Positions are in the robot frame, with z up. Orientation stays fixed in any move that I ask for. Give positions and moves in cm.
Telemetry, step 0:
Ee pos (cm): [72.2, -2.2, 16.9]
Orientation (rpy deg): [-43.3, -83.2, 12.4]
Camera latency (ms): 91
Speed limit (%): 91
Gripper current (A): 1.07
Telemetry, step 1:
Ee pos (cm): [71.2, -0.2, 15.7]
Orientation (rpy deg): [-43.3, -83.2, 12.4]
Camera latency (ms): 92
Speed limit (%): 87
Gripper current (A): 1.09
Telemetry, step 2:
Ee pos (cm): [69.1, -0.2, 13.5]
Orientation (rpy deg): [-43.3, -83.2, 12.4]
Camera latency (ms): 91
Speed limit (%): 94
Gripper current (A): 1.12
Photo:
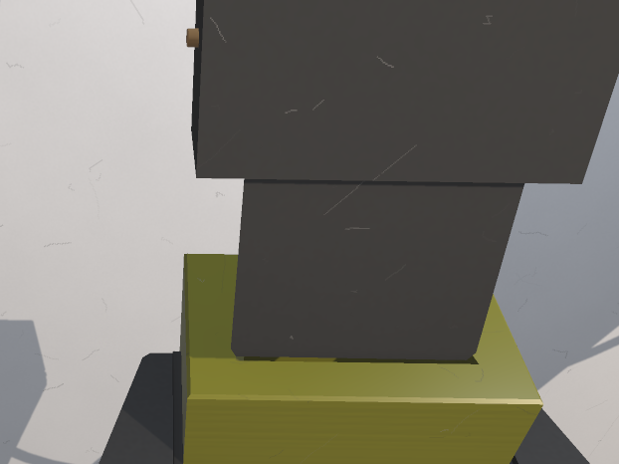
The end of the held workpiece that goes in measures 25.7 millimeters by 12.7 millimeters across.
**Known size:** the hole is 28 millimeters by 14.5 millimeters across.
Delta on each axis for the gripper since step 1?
[-2.1, 0.0, -2.2]
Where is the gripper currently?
[69.1, -0.2, 13.5]
